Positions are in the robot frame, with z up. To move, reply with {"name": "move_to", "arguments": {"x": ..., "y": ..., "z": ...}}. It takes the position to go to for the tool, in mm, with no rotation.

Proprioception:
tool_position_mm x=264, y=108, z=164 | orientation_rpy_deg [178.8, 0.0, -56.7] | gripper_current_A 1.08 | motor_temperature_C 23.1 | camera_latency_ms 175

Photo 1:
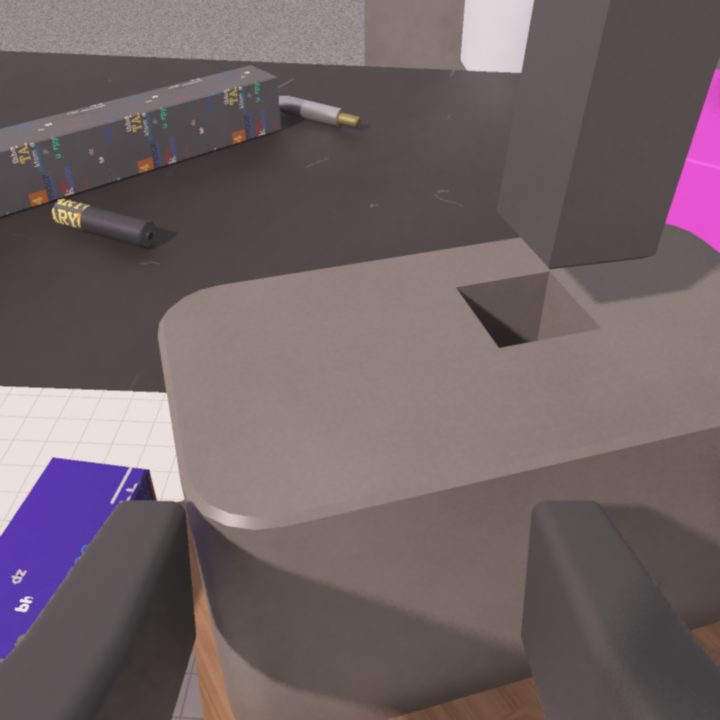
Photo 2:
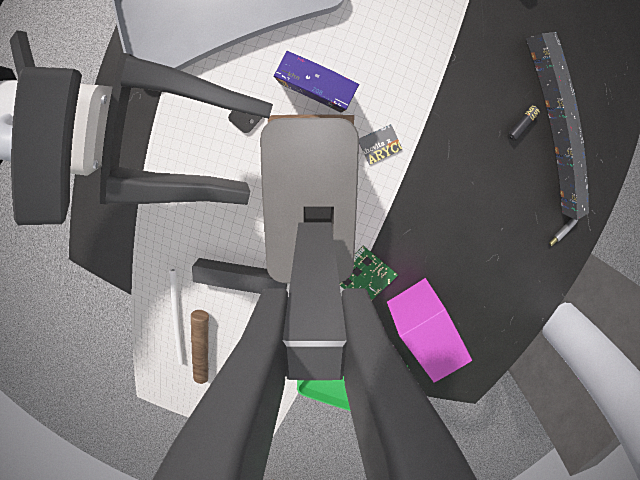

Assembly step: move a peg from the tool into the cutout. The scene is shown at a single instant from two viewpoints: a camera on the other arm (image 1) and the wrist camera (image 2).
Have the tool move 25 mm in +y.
{"name": "move_to", "arguments": {"x": 264, "y": 133, "z": 164}}

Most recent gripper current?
1.08 A
